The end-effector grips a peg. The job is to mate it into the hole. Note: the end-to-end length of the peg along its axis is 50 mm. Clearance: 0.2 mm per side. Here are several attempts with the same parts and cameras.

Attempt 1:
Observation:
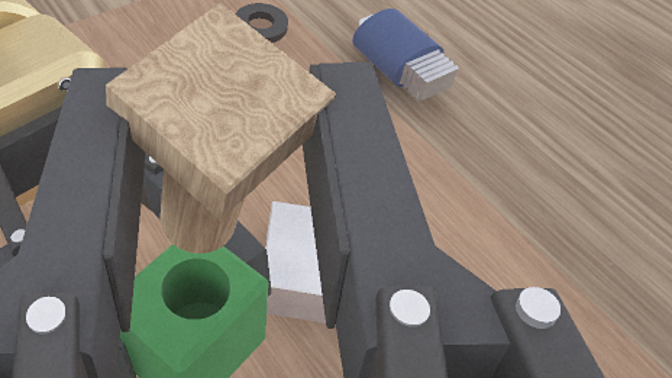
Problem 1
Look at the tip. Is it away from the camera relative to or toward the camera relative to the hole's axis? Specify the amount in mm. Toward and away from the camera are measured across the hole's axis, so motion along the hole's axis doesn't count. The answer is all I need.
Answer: Away, 0.3 mm
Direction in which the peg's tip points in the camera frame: [-0.10, 0.55, 0.83]

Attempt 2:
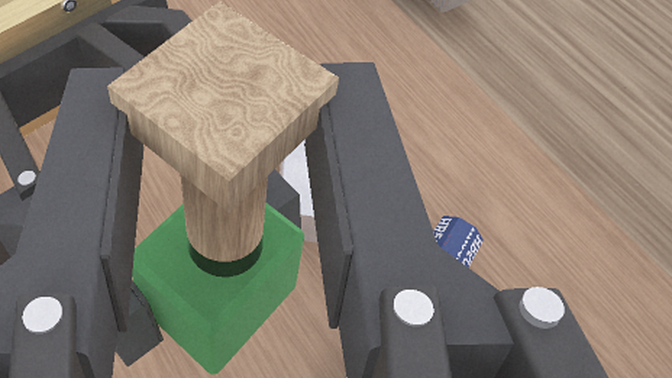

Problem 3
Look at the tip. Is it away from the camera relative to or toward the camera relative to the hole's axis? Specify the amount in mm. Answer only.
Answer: Toward, 0.1 mm
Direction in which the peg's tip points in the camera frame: [0.01, 0.61, 0.80]

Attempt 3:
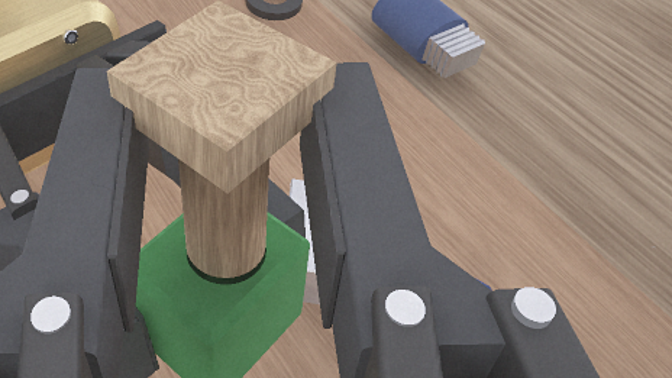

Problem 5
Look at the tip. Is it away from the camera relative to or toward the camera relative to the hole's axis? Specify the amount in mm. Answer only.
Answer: 0.0 mm
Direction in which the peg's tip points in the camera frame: [0.02, 0.72, 0.70]
